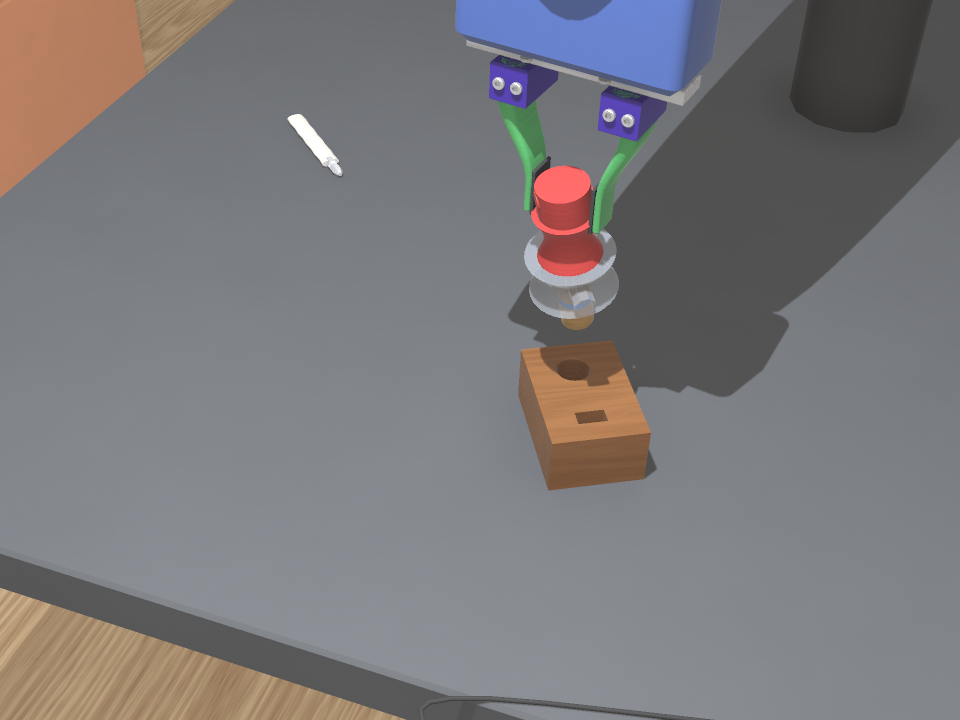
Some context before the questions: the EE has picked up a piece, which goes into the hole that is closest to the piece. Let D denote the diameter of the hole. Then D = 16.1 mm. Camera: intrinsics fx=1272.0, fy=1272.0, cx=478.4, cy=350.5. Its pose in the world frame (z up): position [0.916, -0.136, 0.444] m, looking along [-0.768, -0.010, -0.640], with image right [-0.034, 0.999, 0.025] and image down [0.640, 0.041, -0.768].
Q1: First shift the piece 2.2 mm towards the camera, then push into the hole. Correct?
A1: No. Tilt the piece's back end 8.1 deg right and 9.9 deg away from the camera, pivoting on its tip. Then make that move, and push it straight in.
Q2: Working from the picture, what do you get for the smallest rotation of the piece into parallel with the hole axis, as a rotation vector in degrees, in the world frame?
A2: [-9, -9, 0]
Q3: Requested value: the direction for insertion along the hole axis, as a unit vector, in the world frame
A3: [0.00, 0.00, -1.00]
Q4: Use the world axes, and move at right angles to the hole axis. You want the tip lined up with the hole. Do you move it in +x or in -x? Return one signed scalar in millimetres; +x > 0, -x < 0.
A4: 2.2
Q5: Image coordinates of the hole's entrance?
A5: (573, 369)
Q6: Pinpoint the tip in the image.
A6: (577, 318)
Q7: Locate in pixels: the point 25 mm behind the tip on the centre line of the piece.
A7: (573, 281)
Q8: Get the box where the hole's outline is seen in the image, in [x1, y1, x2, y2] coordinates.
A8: [556, 358, 589, 379]
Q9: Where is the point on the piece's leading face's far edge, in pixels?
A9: (578, 306)
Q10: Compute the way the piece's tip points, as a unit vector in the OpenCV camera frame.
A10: [0.13, 0.65, 0.74]
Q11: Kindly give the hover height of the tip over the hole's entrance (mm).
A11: 29.6
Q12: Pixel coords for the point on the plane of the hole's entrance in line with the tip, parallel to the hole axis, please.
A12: (573, 366)
